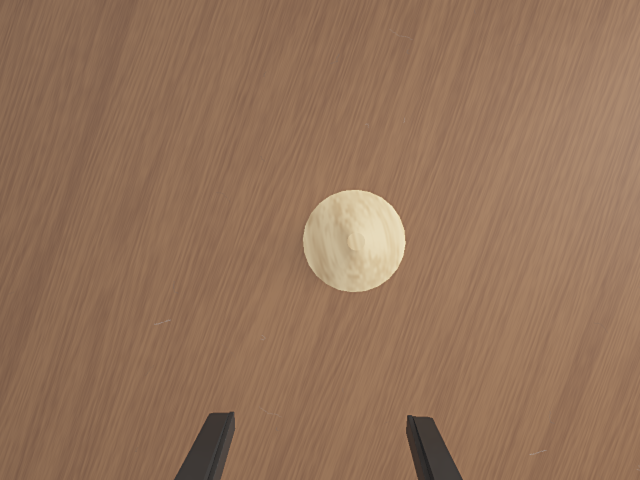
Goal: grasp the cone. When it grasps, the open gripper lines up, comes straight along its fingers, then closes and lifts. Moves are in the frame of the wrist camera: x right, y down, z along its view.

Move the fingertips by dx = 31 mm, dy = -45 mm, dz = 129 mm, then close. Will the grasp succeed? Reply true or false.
false

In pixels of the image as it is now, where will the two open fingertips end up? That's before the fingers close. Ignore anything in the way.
(337, 242) and (416, 243)

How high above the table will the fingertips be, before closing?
9 mm

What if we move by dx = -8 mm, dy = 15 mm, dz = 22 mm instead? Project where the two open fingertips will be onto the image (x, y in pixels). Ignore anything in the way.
(224, 437) and (366, 440)

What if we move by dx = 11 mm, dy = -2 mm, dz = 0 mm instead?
(279, 412) and (450, 415)
